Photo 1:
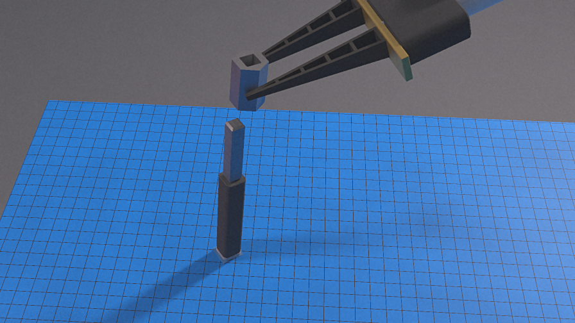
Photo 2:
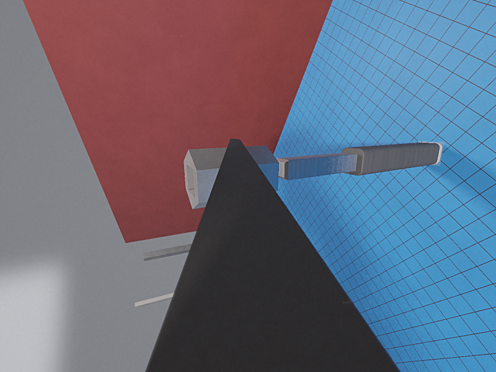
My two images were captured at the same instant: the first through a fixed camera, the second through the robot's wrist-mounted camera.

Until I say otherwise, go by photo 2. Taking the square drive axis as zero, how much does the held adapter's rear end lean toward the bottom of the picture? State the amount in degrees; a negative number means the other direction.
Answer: 0

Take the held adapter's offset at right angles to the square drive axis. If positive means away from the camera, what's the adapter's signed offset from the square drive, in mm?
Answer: -12 mm

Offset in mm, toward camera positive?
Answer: 12 mm
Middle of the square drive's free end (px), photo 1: (235, 123)
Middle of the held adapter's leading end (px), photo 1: (247, 101)
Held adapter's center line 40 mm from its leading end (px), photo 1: (250, 61)
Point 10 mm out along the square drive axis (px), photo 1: (235, 113)
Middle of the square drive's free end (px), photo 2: (280, 169)
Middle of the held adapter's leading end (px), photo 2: (265, 171)
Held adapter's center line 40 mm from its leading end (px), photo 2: (193, 180)
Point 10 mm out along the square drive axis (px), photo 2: (266, 170)
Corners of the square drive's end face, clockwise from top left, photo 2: (275, 159), (285, 161), (284, 178), (275, 175)
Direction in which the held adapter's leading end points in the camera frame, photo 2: [0.89, -0.12, 0.44]
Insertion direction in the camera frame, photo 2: [0.90, -0.12, 0.43]
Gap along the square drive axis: 17 mm
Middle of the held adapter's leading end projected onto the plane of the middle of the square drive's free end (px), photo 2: (291, 169)
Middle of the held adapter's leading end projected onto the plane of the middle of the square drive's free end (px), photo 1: (245, 117)
